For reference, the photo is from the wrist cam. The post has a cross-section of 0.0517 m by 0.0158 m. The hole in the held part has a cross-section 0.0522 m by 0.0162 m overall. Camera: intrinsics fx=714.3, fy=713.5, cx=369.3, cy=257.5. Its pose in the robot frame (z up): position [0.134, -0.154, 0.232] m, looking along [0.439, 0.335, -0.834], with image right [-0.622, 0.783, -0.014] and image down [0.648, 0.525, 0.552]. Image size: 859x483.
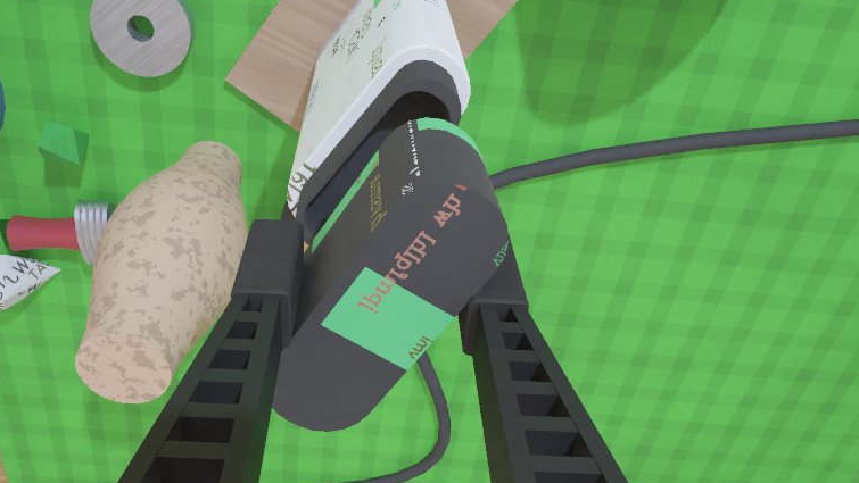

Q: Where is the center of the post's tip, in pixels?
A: [373, 172]

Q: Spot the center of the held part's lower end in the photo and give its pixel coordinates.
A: [376, 236]

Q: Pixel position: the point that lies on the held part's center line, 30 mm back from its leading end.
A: [378, 319]

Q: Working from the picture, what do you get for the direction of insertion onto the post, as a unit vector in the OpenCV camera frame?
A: [0.01, -0.55, 0.83]

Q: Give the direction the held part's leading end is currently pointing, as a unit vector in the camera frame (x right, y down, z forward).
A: [-0.01, -0.51, 0.86]

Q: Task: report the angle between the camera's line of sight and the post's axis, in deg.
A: 27 deg

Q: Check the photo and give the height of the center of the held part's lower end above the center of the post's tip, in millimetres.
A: 22.6 mm

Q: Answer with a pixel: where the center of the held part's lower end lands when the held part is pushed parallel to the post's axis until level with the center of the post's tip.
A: [376, 185]

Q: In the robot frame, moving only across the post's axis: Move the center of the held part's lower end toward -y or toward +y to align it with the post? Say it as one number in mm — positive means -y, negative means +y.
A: 2.7

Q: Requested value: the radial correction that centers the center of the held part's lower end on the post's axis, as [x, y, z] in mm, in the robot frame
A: [-2.3, -2.7, 0.0]

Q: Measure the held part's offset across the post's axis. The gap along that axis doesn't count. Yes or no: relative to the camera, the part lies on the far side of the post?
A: Yes

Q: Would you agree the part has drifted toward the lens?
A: No

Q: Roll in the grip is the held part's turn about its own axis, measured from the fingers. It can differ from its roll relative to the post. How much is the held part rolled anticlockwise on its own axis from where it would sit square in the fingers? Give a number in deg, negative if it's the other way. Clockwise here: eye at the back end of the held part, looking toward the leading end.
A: -31

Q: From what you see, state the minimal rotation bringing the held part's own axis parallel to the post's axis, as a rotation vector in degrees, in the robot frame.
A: [-1, 3, 0]

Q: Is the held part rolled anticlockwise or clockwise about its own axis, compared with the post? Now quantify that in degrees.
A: Anticlockwise, 4 deg

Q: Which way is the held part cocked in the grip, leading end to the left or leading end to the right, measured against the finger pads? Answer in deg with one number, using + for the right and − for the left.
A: -1

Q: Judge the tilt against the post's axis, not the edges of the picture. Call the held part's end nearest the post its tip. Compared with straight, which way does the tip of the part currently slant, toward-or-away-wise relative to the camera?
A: Away from the camera

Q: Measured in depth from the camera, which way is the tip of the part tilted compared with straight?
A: Away from the camera
